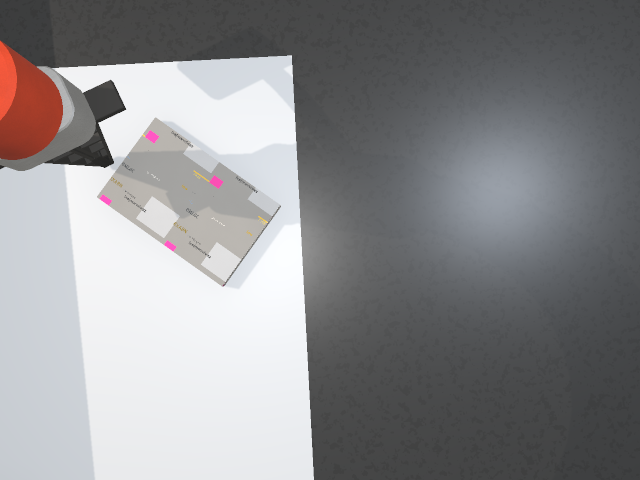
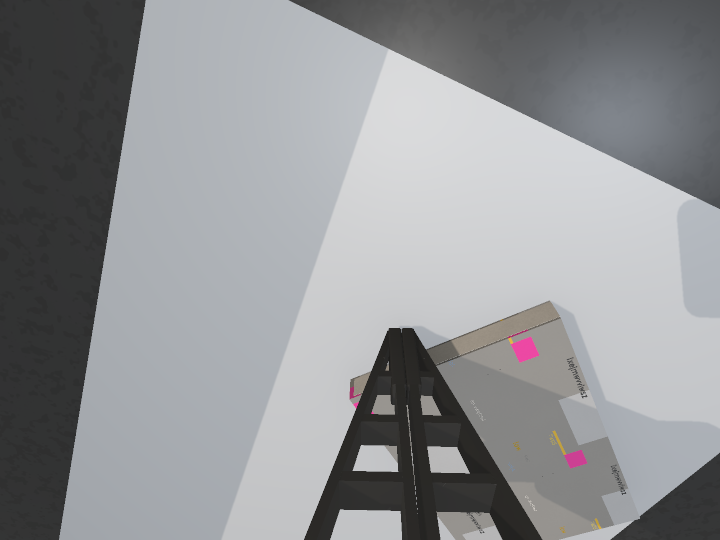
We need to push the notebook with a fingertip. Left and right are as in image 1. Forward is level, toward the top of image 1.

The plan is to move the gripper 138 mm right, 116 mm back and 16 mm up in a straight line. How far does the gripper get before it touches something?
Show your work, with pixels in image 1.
Path of the gripper's tip: (107, 161) to (253, 287)
Height above the table: 5 mm to 21 mm
After 7 mm, a finger hits the notebook at (119, 166).
Answer: About 7 mm
